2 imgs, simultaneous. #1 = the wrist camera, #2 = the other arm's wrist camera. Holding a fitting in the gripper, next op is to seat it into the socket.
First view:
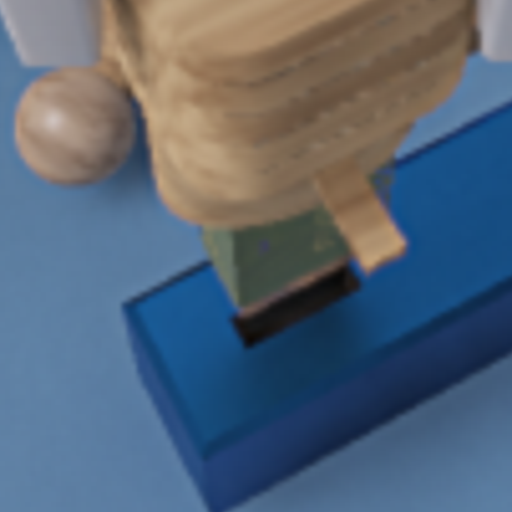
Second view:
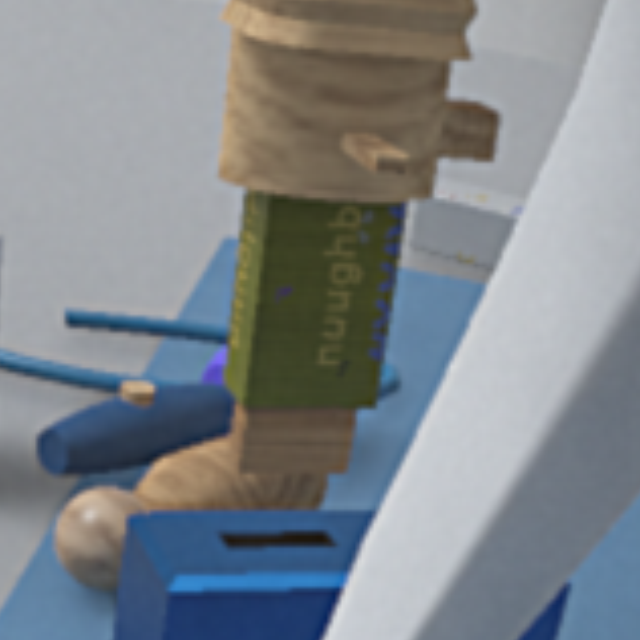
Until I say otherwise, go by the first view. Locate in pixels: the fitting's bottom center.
(294, 271)
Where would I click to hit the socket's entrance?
(296, 302)
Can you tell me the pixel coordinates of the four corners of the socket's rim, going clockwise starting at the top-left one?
(227, 317), (345, 254), (364, 287), (246, 351)
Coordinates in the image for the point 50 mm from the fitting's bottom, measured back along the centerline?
(291, 62)
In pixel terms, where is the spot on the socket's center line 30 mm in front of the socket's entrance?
(295, 199)
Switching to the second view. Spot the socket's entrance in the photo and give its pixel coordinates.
(277, 539)
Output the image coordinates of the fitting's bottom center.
(287, 468)
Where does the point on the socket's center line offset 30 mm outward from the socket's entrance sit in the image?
(312, 309)
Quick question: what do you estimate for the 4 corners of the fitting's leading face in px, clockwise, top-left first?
(231, 461), (333, 462), (344, 474), (240, 474)
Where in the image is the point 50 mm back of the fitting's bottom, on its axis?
(342, 60)
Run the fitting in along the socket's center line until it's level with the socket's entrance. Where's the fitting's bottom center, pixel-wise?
(276, 538)
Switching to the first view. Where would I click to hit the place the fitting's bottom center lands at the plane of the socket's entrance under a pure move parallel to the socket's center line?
(295, 301)
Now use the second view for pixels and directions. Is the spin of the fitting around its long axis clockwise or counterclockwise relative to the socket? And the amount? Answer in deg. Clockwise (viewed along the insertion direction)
0°
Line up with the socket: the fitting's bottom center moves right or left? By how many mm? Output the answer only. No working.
Right, 0.1 mm
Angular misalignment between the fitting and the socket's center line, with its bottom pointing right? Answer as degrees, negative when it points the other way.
0
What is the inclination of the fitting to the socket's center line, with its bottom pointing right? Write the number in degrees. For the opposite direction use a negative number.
0
